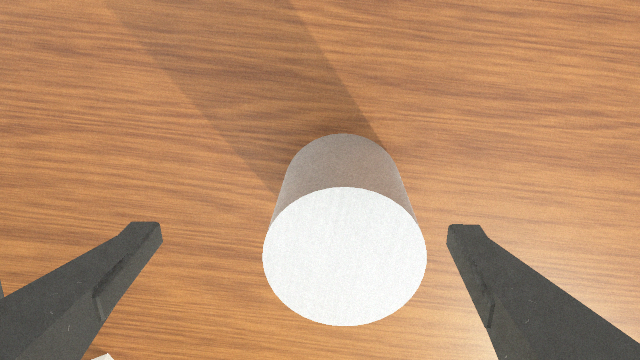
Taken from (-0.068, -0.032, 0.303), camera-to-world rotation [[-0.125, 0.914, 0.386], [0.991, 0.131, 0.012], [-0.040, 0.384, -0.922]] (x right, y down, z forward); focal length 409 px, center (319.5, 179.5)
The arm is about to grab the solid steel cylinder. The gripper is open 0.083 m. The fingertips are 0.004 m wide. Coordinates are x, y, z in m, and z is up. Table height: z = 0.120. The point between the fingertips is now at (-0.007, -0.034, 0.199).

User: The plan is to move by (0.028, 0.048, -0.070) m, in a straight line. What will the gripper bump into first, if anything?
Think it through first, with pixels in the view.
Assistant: Path of the gripper's tip: (302, 233) to (407, 224)
Height above the table: 0.079 m to 0.010 m
After 0.052 m, a finger hits the solid steel cylinder at (272, 228).
Answer: The solid steel cylinder
